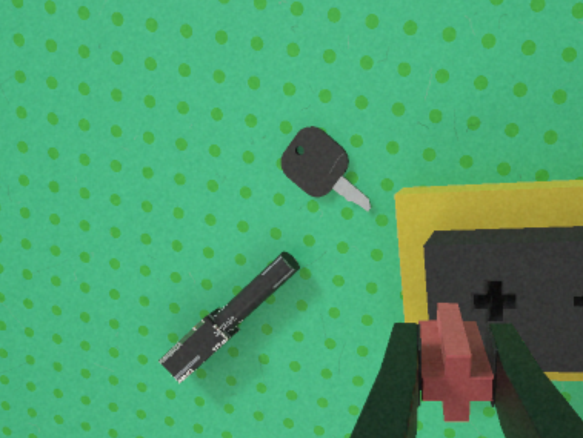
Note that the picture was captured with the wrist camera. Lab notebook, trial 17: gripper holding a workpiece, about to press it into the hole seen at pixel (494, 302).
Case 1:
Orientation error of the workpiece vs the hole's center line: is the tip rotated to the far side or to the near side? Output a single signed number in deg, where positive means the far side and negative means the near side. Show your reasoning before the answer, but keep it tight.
Tip at (446, 330)
30 mm back along its center line: (454, 370)
If it were straight, that would be at (428, 375)
The difference has a component of 11.2 px to the near side
At about 3.94 px/mm, that's 11.2 / 3.94 = 2.8 mm
Its rear end leans asin(2.8 / 30) = 5° that way, so its tip points to the far side
So: +5
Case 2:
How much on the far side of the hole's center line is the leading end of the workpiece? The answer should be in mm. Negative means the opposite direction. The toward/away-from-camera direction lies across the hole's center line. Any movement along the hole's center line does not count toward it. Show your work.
Tip at (446, 330), hole at (494, 302)
Gap along the axis ≈ 70.7 mm
Pushed straight in, it lands at (474, 263)
Its miss has a component of 31.4 px to the near side
Scale that way ≈ 2.58 px/mm
Offset = 31.4 / 2.58 = 12.2 mm
So: -12.2
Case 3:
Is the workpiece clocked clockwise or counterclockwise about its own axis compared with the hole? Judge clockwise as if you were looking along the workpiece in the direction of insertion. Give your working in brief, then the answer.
Across its tip, its midline runs from (418, 329) to (475, 330)
Matched to the hole, that would run from (418, 332) to (475, 328)
So it's rolled about 4° clockwise
So: clockwise
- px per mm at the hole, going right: 2.7
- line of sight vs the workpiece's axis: 18°
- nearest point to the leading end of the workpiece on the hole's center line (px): (475, 381)
